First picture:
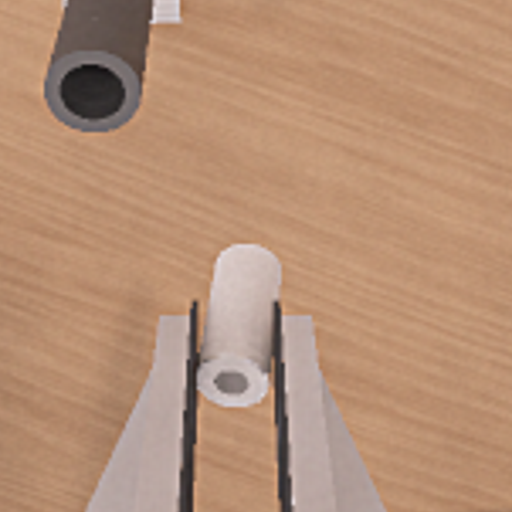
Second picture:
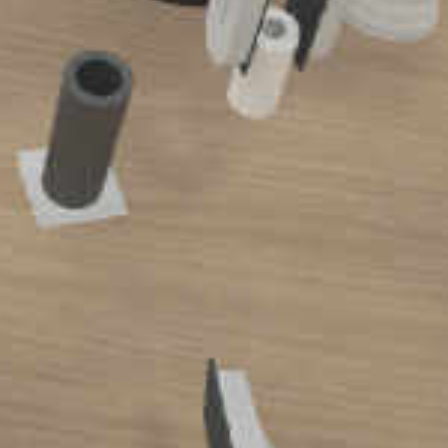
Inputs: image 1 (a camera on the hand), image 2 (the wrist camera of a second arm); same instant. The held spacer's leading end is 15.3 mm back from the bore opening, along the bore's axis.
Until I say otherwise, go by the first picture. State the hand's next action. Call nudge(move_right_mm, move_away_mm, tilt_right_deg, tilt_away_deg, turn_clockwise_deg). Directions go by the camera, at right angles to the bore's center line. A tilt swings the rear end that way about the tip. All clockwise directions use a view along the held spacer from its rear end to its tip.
nudge(-22.7, -15.6, 7, -3, 0)
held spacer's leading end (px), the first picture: (248, 269)
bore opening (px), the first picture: (92, 92)
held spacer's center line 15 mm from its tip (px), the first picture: (235, 356)
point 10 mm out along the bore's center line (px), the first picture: (83, 134)
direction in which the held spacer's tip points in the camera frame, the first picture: [0.12, -0.49, 0.86]
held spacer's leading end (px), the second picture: (253, 96)
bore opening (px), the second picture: (98, 77)
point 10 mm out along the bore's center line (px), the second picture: (107, 43)
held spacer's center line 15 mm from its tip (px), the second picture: (268, 43)
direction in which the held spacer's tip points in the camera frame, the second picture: [-0.02, 0.56, 0.83]
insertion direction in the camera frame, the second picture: [-0.12, 0.60, 0.79]
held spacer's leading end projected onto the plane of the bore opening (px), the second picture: (230, 146)
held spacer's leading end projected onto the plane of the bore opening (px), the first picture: (247, 197)
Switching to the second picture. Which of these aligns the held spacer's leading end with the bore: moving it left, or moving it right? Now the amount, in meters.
left, 0.0270 m
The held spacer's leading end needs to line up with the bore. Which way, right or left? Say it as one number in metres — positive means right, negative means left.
-0.0270
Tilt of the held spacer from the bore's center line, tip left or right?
right
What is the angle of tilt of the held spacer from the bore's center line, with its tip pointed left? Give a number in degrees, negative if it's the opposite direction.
-4.9
